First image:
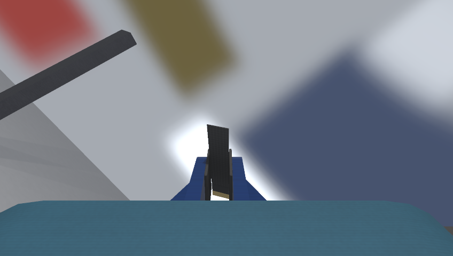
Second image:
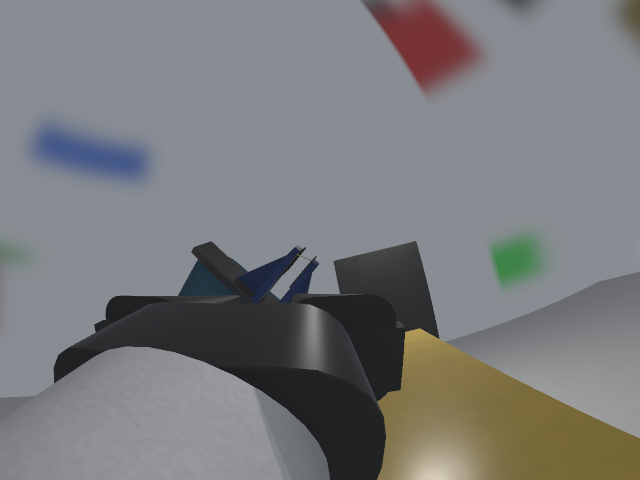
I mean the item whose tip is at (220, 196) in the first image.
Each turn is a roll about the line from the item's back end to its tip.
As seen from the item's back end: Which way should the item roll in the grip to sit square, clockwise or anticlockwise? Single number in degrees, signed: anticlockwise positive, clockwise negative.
17
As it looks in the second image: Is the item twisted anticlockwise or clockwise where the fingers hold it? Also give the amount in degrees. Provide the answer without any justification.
17° anticlockwise
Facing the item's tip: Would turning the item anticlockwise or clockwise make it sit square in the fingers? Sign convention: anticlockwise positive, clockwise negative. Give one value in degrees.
-17
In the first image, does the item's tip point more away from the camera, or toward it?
Away
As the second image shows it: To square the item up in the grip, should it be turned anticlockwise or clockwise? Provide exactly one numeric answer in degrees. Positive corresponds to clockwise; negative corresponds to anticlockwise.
17
